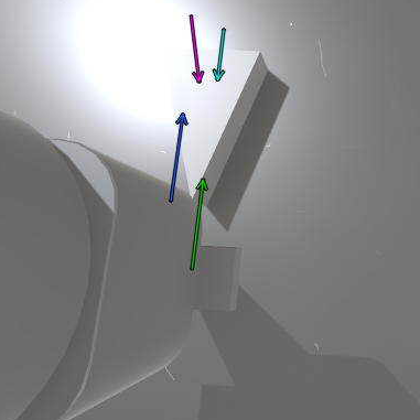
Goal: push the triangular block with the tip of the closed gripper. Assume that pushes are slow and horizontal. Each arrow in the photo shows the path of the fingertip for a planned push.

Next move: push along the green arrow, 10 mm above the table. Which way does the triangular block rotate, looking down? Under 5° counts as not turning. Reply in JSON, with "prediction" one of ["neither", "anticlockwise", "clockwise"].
{"prediction": "neither"}
